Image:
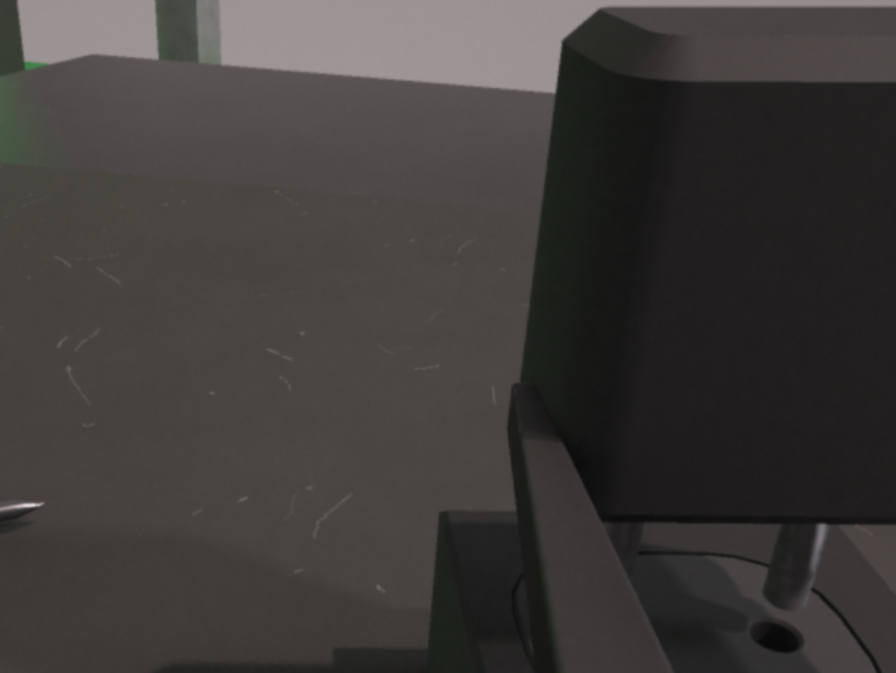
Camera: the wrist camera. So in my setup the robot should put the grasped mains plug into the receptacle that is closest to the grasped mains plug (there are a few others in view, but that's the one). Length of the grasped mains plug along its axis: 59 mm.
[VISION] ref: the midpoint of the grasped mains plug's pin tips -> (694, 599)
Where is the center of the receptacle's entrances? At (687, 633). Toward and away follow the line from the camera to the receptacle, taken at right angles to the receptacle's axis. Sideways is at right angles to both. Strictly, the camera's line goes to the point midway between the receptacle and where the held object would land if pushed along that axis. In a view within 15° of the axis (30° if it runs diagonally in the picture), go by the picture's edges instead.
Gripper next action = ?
It's lined up and straight, so push it straight in.
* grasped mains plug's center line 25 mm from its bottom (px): (743, 395)
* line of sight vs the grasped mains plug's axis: 54.1 deg
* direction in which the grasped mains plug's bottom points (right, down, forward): [0.00, 0.89, 0.45]
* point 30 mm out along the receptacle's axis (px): (744, 392)
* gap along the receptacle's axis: 4.6 mm
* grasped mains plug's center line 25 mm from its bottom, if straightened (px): (742, 395)
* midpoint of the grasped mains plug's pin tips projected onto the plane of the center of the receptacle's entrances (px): (686, 632)
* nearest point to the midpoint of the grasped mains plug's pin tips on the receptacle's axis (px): (695, 600)
